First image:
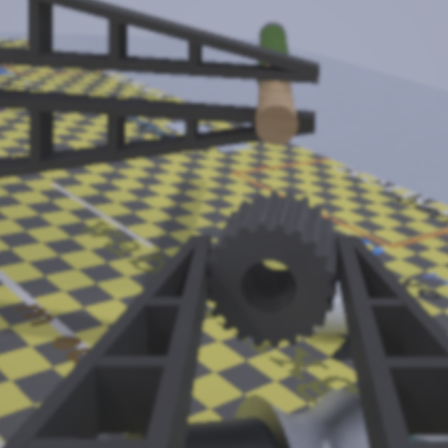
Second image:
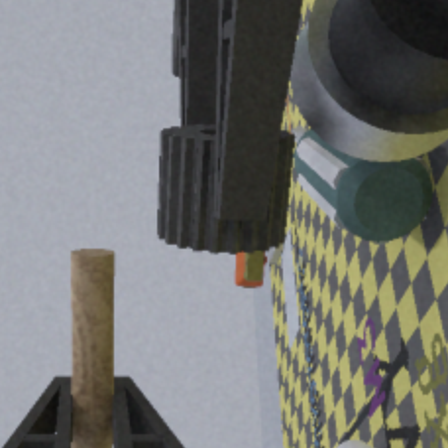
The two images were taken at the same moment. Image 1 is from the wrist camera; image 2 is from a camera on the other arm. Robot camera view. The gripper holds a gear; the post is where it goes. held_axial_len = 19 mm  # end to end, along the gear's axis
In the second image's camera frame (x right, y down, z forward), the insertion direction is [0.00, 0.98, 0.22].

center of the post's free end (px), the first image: (276, 125)
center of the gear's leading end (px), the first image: (280, 246)
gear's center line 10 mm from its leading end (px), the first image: (274, 266)
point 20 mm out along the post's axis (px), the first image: (277, 151)
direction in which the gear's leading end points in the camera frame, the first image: [0.13, -0.22, 0.97]
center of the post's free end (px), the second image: (92, 252)
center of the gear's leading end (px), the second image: (220, 236)
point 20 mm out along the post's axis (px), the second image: (92, 142)
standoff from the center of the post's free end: 2.6 mm
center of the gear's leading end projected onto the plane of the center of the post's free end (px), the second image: (219, 250)
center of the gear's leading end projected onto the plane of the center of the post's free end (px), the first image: (279, 241)
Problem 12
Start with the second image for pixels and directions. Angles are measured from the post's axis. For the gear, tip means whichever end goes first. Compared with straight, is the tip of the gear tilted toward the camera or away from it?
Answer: The tip is tilted 7° away from the camera.
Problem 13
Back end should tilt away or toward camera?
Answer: away
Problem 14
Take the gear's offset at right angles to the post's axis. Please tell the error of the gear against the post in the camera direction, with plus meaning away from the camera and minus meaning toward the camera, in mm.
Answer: +4.5 mm
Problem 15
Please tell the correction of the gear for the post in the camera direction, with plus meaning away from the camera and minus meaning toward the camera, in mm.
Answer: -4.5 mm
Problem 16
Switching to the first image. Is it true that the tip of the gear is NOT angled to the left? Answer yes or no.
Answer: yes
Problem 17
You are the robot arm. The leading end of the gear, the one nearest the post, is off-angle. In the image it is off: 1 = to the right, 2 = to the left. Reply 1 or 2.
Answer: 1
